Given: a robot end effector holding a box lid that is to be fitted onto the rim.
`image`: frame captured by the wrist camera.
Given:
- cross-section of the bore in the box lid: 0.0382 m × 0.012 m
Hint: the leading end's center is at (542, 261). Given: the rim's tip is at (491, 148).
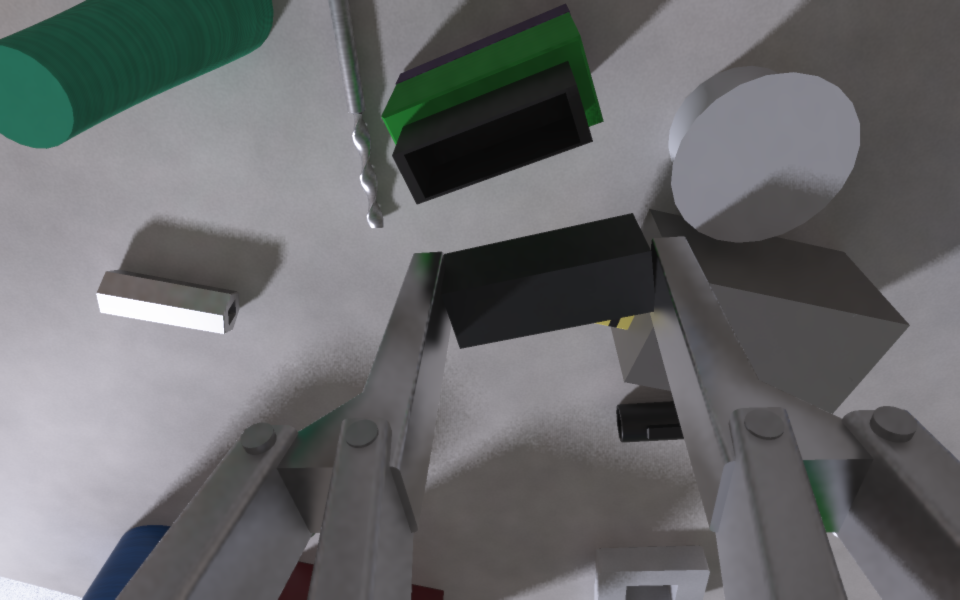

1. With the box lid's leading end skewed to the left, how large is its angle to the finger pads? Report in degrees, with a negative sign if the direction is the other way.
4
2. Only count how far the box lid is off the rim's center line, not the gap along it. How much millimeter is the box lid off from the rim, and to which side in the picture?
9.3 mm to the right
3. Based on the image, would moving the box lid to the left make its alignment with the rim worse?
No
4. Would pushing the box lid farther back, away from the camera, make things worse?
Yes
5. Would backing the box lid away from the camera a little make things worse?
Yes
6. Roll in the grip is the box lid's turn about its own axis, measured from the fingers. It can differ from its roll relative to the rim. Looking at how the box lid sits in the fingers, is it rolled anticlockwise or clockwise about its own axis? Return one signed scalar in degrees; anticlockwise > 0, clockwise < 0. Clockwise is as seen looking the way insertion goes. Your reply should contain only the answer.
7
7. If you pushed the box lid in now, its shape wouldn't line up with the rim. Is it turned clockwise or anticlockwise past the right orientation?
It's turned clockwise past it.
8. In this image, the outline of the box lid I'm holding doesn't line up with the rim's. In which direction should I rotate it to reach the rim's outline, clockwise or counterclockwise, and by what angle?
Counterclockwise, 8°.
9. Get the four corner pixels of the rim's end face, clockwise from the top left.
(391, 155), (576, 84), (593, 141), (416, 204)
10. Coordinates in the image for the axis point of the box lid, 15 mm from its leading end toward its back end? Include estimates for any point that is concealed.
(549, 300)
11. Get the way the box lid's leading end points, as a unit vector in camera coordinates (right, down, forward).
[0.00, -0.59, 0.81]
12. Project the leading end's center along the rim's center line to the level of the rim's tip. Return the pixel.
(541, 258)
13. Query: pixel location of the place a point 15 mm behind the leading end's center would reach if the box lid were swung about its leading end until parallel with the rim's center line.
(546, 301)
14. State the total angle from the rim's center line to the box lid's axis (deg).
2 deg
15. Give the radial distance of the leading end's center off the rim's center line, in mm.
27.8 mm
